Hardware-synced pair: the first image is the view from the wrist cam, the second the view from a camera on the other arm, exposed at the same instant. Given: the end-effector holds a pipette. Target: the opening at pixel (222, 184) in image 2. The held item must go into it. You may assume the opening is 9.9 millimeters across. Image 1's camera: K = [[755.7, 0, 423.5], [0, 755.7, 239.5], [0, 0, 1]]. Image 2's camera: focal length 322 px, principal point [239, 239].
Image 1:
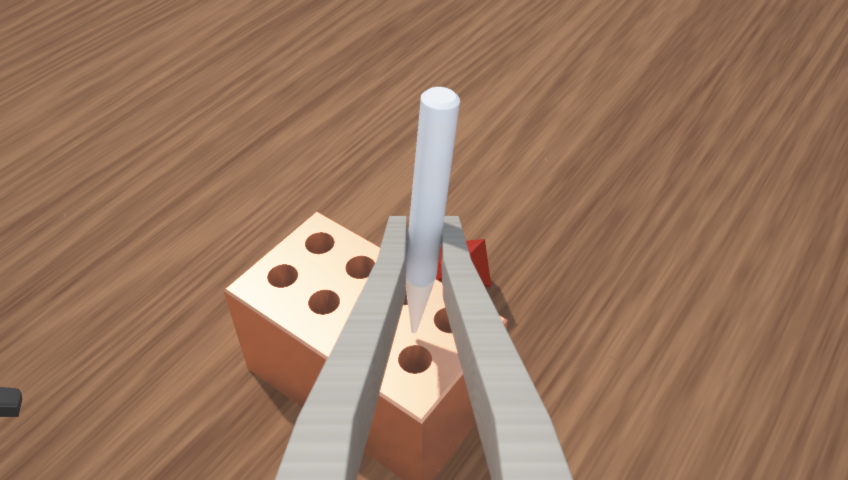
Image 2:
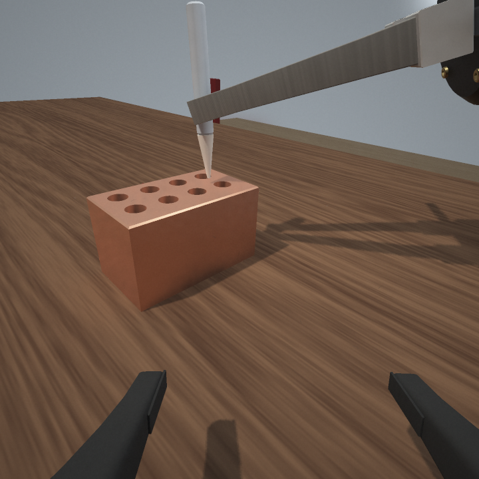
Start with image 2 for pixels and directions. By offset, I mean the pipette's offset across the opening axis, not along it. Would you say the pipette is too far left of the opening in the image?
Yes
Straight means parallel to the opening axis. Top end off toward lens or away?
away
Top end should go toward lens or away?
toward
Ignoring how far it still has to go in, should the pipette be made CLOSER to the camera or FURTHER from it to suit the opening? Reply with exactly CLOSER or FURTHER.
CLOSER
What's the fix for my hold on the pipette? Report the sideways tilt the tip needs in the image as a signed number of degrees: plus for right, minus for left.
-4°
